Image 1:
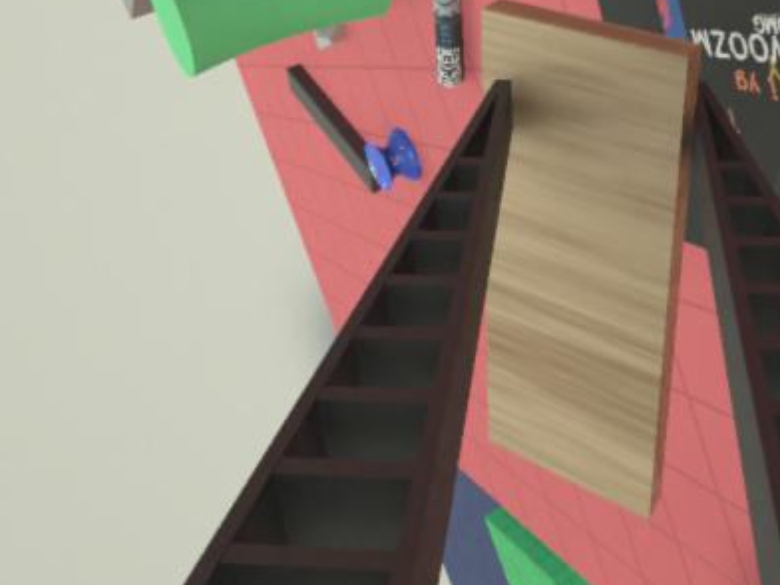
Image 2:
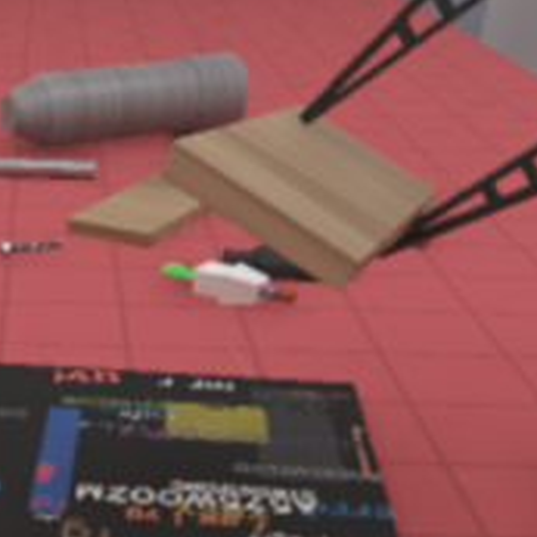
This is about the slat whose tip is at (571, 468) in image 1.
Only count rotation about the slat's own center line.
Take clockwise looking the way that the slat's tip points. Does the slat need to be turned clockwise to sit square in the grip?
no
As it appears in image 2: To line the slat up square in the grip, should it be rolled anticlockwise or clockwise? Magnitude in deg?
clockwise, 26 degrees
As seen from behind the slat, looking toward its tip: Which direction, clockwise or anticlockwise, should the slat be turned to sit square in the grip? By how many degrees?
anticlockwise, 26 degrees
